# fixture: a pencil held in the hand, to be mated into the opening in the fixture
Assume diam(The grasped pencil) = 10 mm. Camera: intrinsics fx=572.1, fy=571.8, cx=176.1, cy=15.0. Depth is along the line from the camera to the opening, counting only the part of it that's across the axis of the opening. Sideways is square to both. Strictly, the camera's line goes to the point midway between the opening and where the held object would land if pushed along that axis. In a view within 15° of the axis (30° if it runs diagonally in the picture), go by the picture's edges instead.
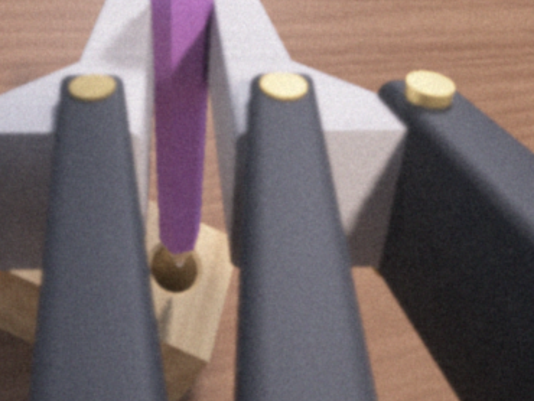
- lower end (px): (179, 264)
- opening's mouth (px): (175, 266)
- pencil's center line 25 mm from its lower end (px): (179, 214)
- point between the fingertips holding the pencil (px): (181, 31)
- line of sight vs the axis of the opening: 27°
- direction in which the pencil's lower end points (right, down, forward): [0.00, 0.74, 0.67]
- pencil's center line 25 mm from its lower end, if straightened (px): (204, 216)
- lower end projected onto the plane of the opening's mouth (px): (174, 274)
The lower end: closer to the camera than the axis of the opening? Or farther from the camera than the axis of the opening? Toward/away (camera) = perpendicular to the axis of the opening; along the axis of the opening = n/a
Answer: closer
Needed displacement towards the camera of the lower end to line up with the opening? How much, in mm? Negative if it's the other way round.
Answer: -1.9
